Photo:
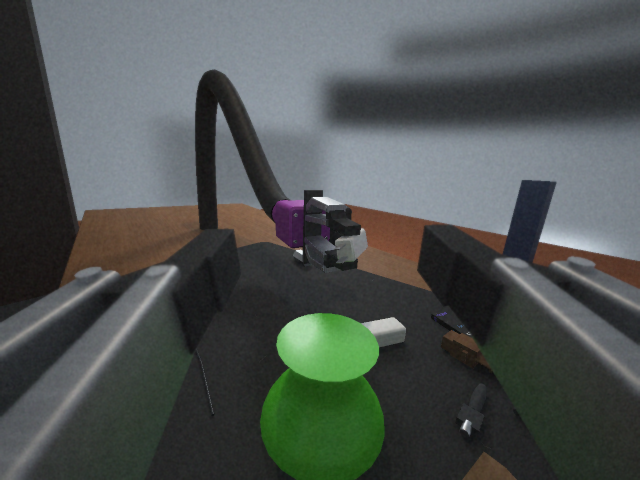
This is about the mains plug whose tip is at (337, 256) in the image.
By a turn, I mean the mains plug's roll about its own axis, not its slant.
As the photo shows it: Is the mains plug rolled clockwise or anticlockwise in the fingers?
Anticlockwise
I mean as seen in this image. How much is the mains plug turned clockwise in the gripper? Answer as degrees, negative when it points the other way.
-15
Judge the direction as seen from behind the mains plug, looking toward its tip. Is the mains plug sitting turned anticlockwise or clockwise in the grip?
Clockwise
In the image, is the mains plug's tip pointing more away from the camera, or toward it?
Toward
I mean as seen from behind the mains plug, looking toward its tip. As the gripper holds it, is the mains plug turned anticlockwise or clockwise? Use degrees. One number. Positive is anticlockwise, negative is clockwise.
-15
